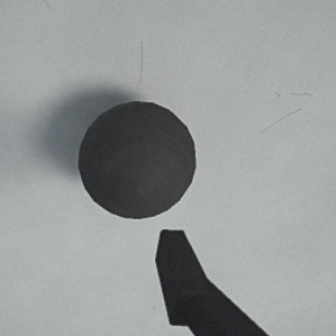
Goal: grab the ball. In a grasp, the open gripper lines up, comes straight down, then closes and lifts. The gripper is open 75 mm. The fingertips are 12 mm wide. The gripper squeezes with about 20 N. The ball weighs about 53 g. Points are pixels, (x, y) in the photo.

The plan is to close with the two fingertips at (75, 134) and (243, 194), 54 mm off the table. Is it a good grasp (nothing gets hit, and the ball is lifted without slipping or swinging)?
No.
